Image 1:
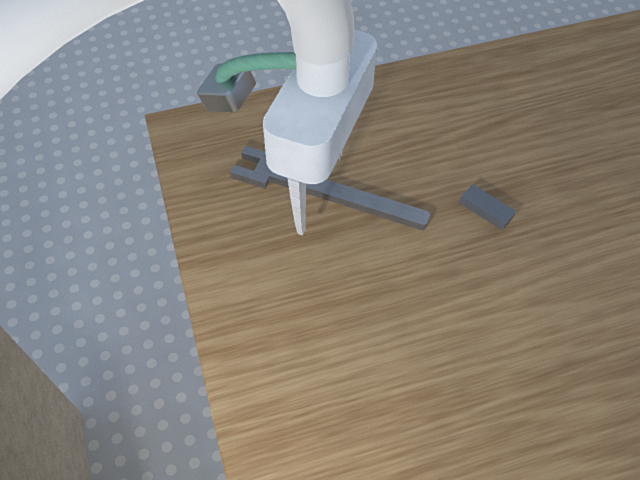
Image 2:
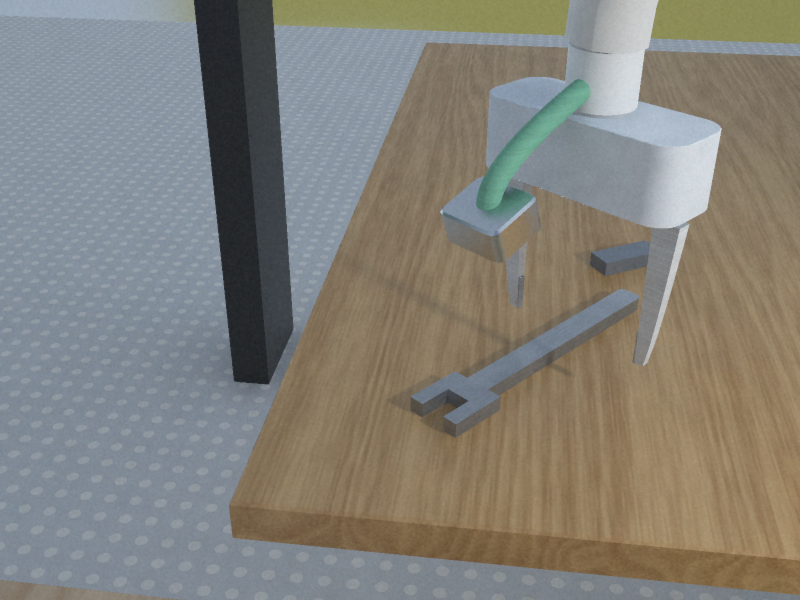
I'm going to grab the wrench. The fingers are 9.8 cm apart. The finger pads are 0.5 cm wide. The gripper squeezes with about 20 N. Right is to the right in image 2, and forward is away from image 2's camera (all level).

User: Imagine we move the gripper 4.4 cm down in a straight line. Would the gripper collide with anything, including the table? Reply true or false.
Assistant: true
